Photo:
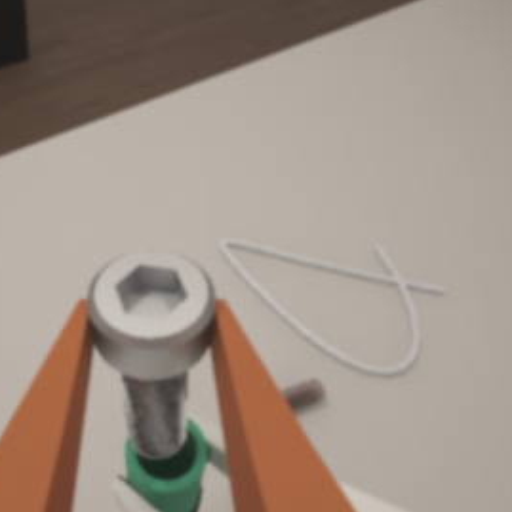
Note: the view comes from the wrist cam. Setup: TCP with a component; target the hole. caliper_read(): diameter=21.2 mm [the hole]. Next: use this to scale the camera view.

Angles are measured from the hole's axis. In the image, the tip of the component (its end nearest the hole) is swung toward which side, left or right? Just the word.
right
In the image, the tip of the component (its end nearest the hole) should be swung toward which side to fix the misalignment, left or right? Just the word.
left
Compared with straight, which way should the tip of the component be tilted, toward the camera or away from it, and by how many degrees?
Away from the camera, 4°
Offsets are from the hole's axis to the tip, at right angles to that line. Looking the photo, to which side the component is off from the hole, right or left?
Left
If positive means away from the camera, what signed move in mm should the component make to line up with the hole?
-4.3 mm
